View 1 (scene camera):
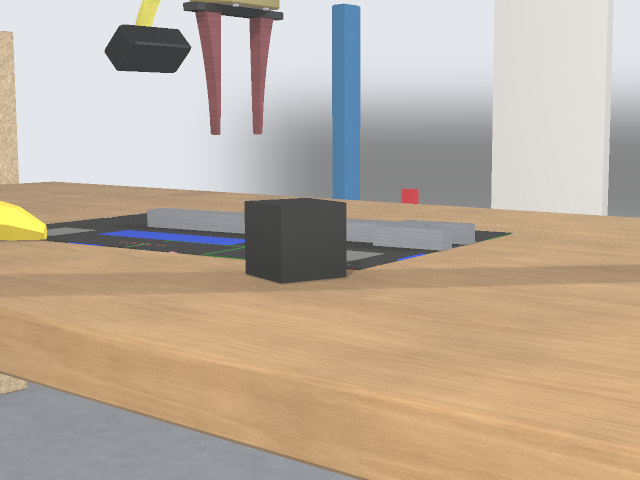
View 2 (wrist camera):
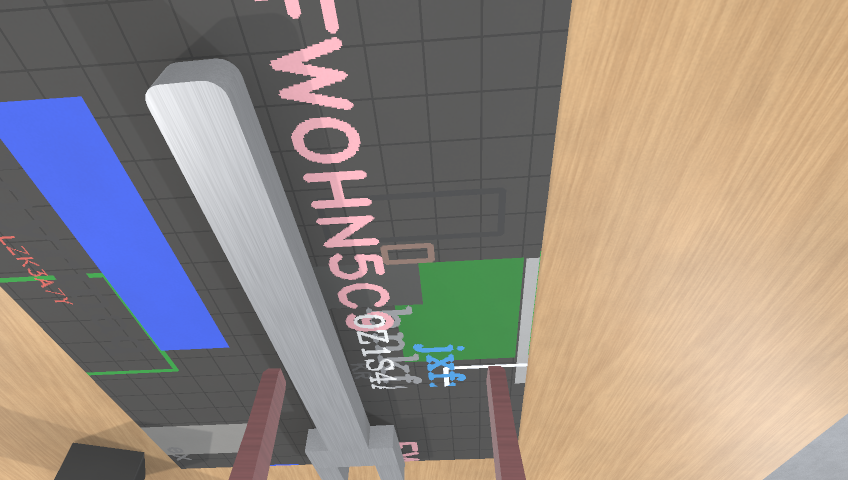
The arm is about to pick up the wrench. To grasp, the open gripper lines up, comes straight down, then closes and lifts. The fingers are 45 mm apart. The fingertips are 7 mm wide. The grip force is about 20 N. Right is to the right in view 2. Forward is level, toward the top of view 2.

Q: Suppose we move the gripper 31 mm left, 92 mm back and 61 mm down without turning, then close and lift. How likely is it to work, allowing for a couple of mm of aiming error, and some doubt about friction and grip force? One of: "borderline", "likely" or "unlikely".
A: likely

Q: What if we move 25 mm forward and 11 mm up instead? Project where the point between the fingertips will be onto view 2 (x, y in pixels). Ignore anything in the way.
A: (375, 353)
